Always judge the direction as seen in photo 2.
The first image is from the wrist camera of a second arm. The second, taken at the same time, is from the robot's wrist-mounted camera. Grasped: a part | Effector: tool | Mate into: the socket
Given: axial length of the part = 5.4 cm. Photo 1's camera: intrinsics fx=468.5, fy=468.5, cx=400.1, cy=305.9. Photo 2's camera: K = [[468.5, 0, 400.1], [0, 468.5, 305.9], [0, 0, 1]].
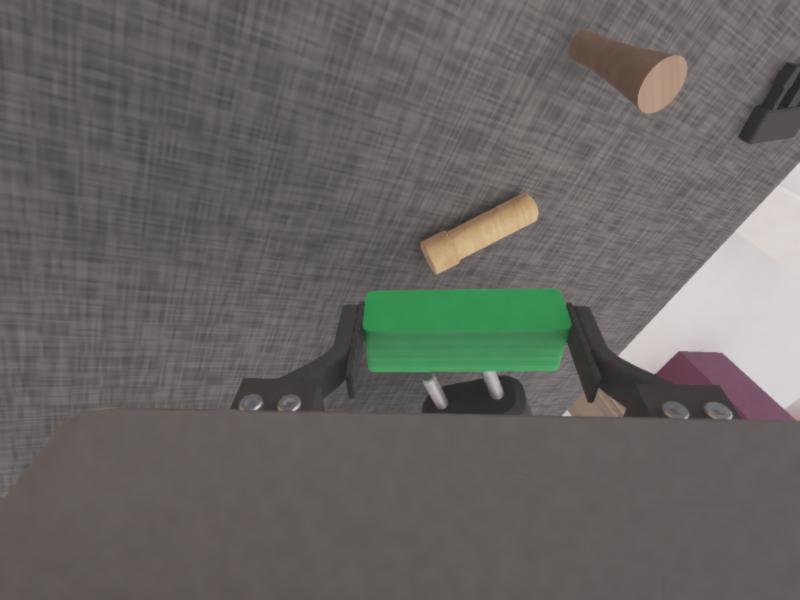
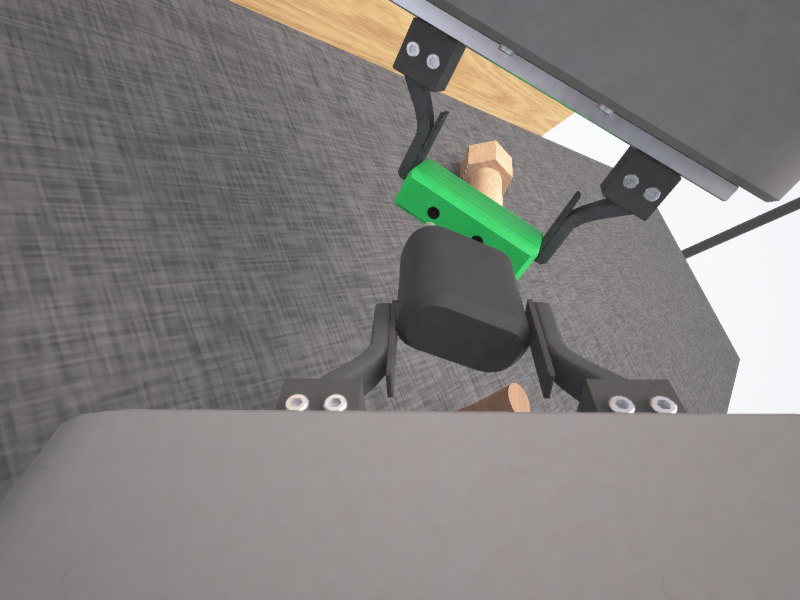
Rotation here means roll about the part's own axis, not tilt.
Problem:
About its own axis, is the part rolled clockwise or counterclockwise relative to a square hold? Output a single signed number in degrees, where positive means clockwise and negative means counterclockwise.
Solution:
+26
